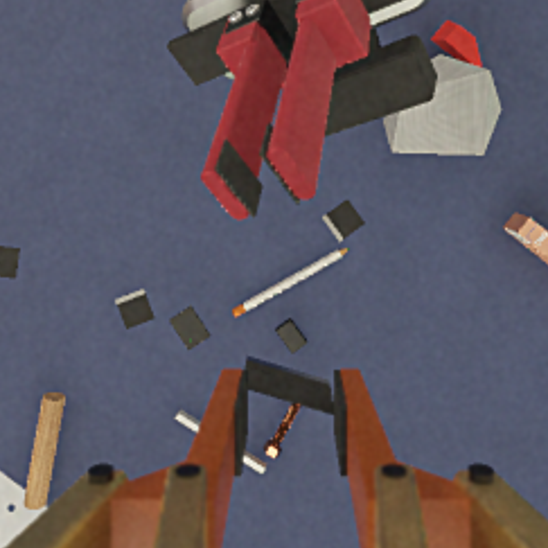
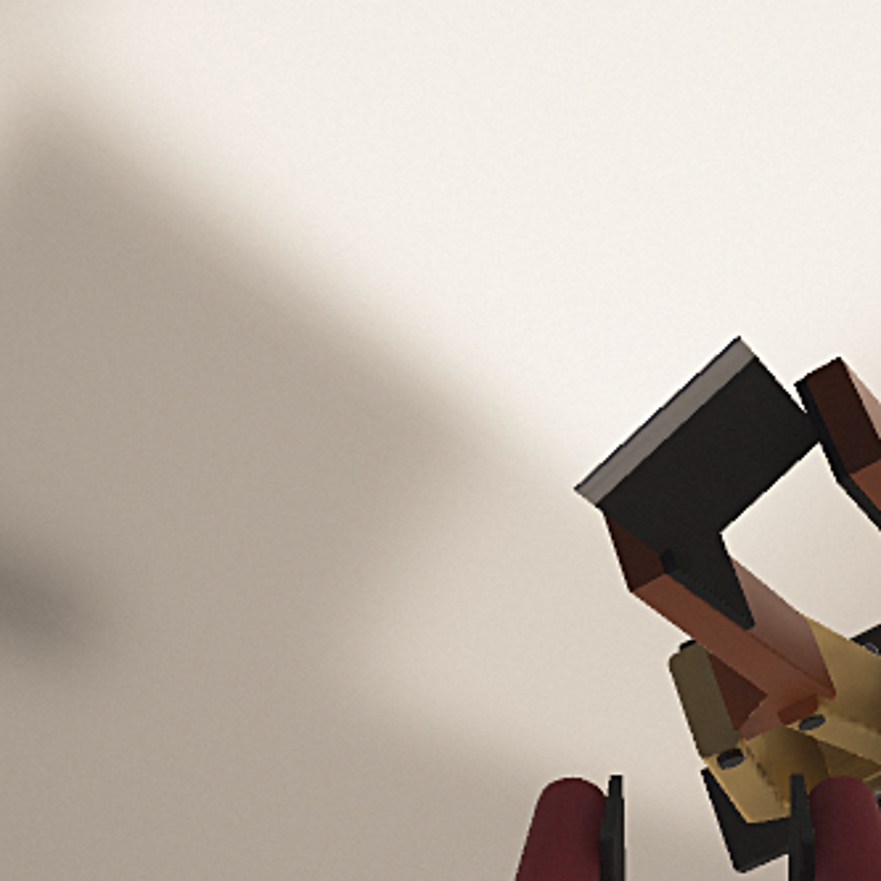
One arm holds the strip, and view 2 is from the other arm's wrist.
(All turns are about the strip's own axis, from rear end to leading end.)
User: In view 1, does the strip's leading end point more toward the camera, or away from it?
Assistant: Away

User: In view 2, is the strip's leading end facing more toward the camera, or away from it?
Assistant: Toward

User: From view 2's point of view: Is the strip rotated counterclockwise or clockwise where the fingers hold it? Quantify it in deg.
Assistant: Counterclockwise, 17 deg
